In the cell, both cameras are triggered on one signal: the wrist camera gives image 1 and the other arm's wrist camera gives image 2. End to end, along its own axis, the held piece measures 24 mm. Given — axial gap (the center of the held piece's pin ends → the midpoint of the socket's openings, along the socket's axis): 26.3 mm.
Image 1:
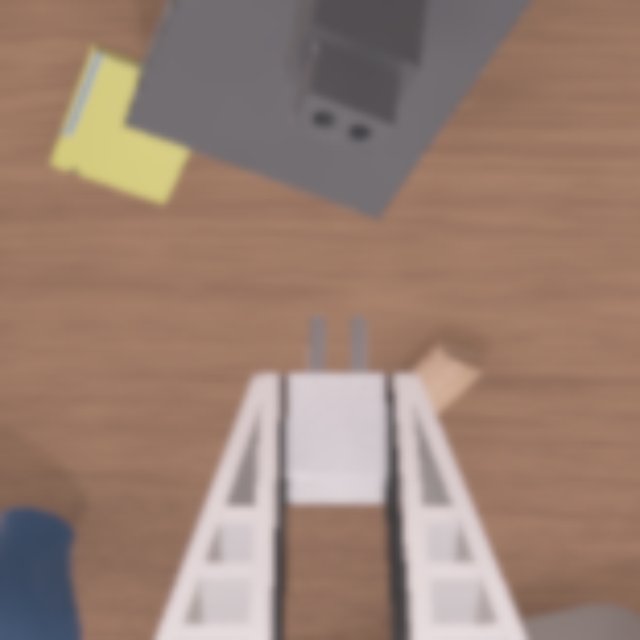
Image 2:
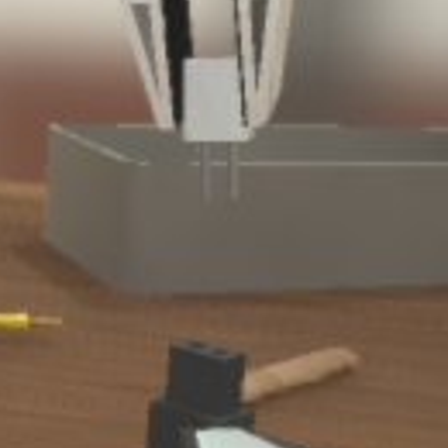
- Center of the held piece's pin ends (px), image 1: (338, 320)
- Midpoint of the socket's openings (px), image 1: (341, 127)
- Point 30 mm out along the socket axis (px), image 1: (315, 301)
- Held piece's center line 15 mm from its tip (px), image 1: (336, 422)
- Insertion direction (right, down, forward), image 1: [0.12, -0.84, 0.53]
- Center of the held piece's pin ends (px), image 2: (218, 197)
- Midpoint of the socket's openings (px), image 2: (208, 348)
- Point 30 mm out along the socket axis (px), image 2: (223, 184)
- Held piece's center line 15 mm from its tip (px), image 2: (218, 112)
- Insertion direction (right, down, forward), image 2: [-0.06, 0.94, 0.33]
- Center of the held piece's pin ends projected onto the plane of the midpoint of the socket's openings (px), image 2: (205, 336)
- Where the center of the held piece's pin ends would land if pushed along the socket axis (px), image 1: (358, 170)
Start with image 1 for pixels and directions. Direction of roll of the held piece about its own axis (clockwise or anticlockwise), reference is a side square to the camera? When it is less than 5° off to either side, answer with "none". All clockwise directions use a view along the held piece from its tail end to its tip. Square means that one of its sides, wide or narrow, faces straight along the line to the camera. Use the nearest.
none
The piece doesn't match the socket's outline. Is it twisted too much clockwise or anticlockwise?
anticlockwise
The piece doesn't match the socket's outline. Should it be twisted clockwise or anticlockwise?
clockwise
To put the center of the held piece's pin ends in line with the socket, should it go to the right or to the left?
Left
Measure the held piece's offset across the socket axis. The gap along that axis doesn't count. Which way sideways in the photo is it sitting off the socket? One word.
right
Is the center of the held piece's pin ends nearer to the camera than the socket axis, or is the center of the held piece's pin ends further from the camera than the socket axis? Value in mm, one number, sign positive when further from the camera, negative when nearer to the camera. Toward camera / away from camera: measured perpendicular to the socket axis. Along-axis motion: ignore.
8
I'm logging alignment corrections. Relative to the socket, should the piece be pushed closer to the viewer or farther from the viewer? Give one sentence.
It should be pushed closer to the viewer.
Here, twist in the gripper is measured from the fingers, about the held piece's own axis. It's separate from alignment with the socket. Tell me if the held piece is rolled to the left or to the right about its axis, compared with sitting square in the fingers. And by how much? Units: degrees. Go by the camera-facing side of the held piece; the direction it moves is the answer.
1° left
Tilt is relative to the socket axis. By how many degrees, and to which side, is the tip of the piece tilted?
6° to the left
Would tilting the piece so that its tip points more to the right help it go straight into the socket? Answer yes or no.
yes
